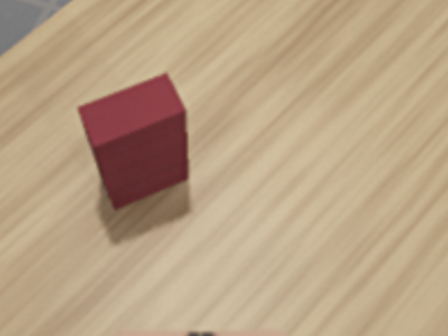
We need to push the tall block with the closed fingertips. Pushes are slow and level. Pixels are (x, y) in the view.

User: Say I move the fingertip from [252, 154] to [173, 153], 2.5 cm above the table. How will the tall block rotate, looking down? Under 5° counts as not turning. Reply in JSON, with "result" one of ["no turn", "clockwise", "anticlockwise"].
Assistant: {"result": "no turn"}
